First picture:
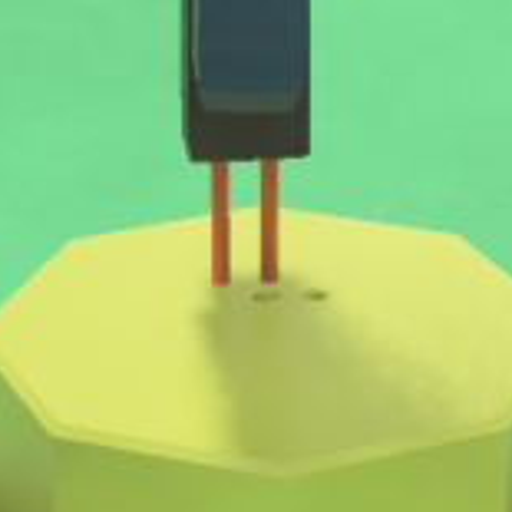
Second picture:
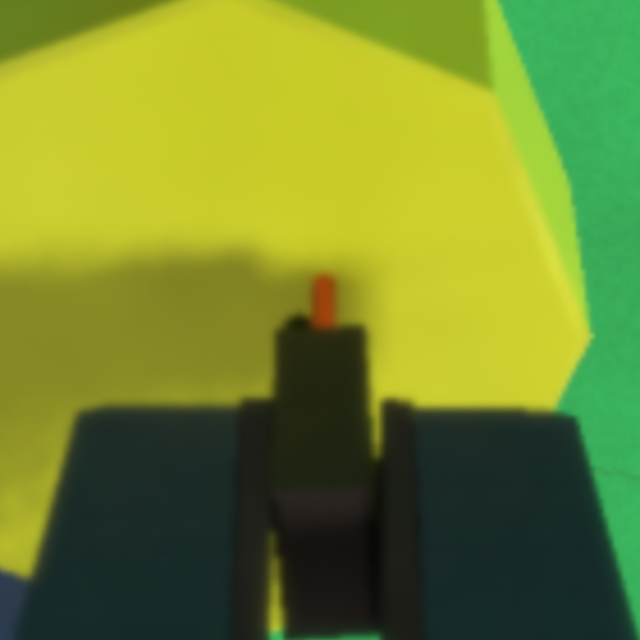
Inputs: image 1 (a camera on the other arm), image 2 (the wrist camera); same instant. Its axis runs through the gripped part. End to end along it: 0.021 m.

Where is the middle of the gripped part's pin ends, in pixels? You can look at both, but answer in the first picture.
x=245, y=280

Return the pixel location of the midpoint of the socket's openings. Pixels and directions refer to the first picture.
x=289, y=294

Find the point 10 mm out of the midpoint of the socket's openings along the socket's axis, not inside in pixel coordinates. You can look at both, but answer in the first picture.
x=290, y=113

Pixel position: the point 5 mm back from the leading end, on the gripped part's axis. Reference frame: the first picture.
x=245, y=191

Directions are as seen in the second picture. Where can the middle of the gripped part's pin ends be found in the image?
x=326, y=312

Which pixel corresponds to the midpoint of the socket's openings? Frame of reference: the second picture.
x=299, y=357

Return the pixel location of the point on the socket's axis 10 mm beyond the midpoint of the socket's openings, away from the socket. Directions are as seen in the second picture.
x=297, y=474

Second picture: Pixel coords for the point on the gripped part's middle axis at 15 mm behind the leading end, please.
x=326, y=489

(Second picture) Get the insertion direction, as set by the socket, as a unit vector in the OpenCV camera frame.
[0.00, -0.35, 0.94]

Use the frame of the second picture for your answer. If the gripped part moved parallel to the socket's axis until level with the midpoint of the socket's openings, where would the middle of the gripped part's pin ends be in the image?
x=326, y=308

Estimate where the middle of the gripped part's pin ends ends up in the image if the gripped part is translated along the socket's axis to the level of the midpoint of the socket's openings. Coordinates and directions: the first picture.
x=245, y=286

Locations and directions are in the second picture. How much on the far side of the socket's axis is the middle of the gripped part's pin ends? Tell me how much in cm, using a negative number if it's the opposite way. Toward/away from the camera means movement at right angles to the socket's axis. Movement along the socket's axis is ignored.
-0.2

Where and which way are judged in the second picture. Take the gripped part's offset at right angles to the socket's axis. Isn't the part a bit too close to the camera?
Yes

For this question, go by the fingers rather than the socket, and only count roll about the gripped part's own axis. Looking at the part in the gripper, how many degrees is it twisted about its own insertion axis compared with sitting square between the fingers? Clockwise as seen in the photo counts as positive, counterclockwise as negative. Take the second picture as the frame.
-5°

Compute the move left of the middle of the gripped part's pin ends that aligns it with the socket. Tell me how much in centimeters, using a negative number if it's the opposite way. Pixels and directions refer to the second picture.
0.1

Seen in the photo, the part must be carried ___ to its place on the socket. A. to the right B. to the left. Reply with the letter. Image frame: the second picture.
B

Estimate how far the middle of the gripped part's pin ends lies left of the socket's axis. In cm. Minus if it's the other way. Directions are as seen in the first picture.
0.2

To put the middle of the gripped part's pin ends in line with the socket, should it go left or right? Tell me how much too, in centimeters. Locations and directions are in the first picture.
0.2 cm right
